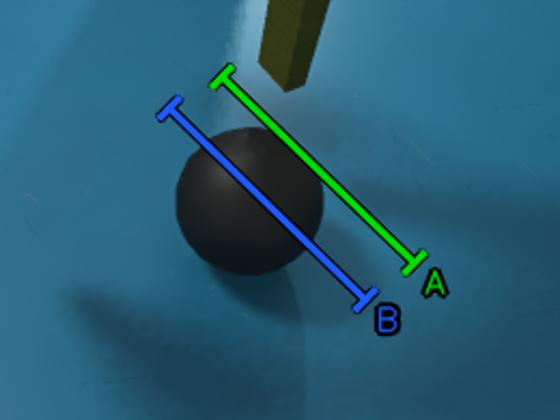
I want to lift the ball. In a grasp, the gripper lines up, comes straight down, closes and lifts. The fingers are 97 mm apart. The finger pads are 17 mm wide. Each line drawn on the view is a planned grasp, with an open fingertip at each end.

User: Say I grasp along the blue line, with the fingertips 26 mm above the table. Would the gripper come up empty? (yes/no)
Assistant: no
